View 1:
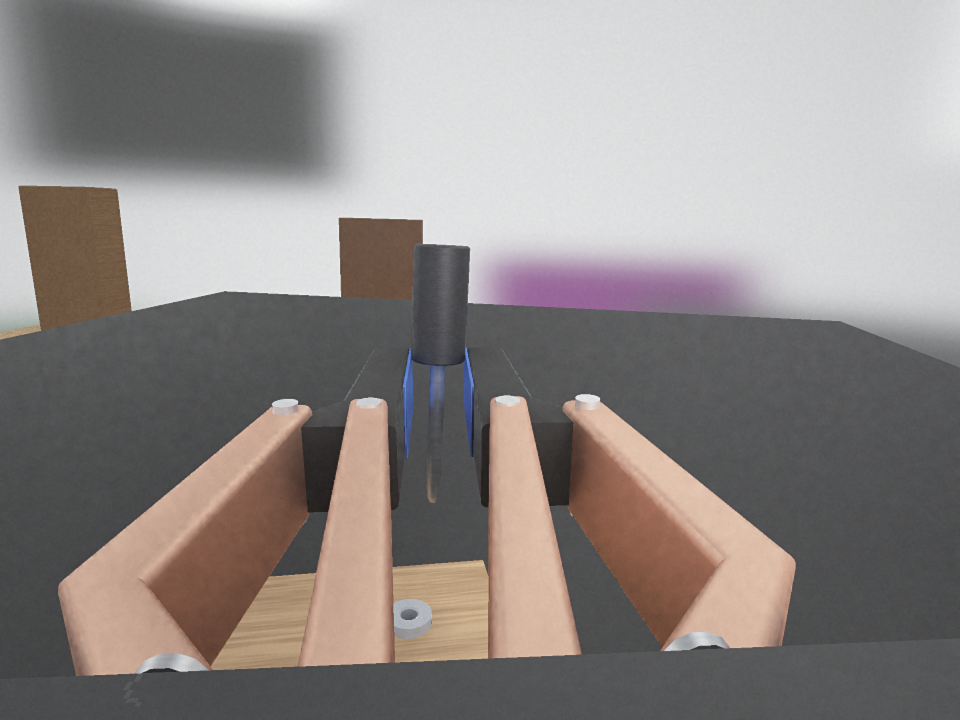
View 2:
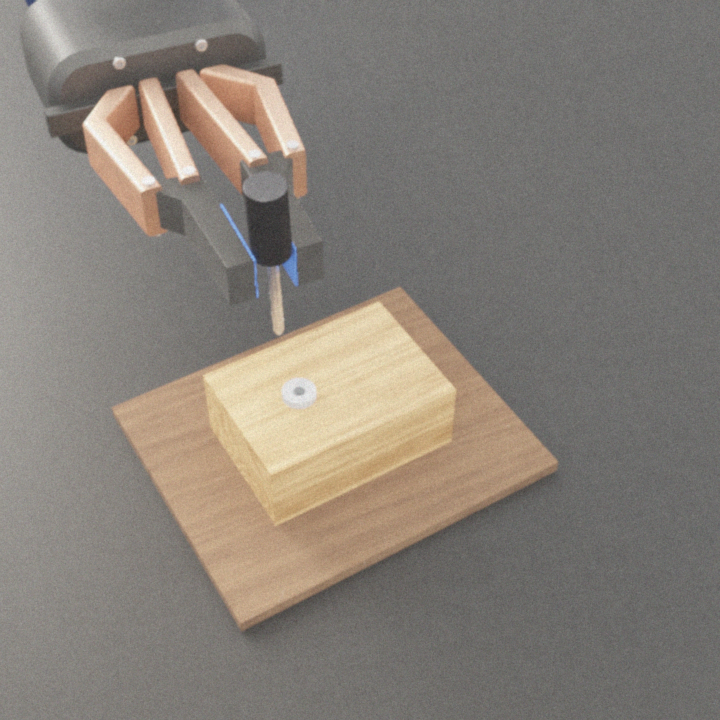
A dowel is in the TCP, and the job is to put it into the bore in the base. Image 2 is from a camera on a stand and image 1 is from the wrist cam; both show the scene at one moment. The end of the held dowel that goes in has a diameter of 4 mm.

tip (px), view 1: [432, 501]
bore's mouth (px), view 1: [409, 613]
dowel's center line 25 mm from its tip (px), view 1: [435, 415]
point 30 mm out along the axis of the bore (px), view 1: [408, 521]
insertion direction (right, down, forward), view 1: [-0.02, 0.97, 0.24]
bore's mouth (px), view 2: [298, 390]
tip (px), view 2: [279, 332]
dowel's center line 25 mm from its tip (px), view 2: [274, 284]
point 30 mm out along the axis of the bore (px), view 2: [295, 337]
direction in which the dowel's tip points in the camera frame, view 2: [0.01, 0.65, 0.76]
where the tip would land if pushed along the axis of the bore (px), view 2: [283, 397]
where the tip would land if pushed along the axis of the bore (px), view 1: [431, 611]

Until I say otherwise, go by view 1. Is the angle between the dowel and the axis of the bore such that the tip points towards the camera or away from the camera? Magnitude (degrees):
1.8° towards
